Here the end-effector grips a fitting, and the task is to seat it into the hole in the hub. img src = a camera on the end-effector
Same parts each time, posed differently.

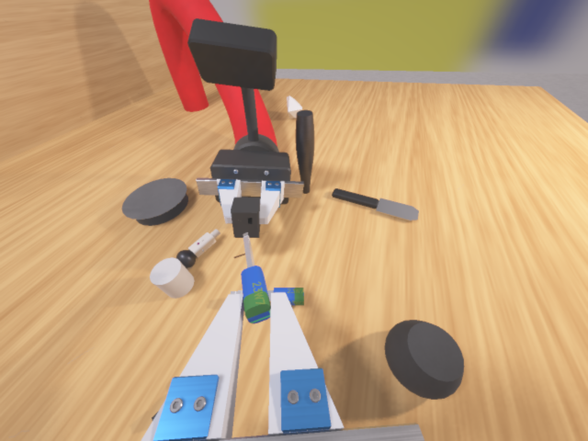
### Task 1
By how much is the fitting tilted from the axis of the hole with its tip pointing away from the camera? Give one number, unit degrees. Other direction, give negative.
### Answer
11
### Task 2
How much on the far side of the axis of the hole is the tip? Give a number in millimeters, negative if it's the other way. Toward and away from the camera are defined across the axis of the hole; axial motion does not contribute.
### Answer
-4
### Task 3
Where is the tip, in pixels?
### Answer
(246, 236)
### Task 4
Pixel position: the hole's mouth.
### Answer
(250, 221)
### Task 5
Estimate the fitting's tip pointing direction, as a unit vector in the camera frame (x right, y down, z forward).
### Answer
[-0.27, -0.49, 0.83]

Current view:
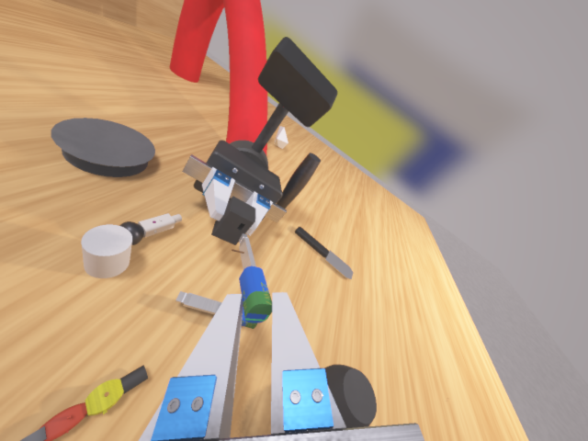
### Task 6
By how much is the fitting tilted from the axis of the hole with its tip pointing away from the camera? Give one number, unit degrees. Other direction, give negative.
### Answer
7
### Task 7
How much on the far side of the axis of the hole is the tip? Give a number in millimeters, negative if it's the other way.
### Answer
-3
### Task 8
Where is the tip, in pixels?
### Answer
(242, 237)
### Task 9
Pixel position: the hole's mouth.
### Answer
(241, 226)
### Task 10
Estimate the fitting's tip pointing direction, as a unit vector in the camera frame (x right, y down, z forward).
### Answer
[-0.32, -0.48, 0.82]
